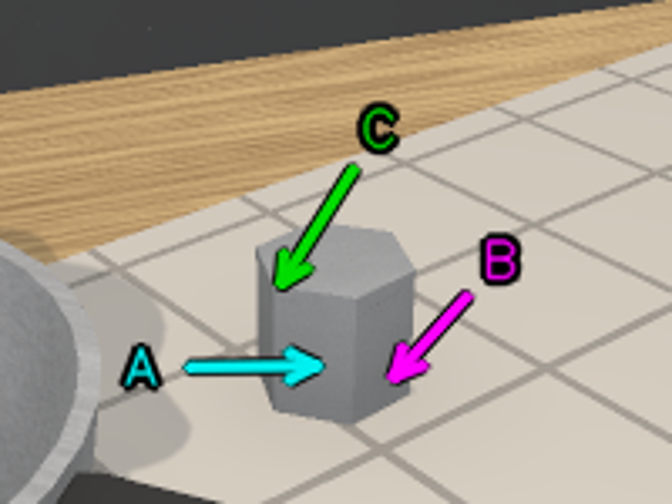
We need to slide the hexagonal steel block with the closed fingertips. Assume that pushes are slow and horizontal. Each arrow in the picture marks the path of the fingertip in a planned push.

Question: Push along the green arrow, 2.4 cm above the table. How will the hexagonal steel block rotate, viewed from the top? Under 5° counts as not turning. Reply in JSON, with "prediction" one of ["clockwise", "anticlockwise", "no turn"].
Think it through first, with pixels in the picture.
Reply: The push goes from [353, 169] to [281, 283].
In the picture, it goes mostly down.
The center of mass is at [333, 321]. Projected to the push's height, it's at [333, 288].
The push's line passes left of the center of mass.
Pushing down, left of the center of mass, turns it counterclockwise.
Answer: {"prediction": "anticlockwise"}
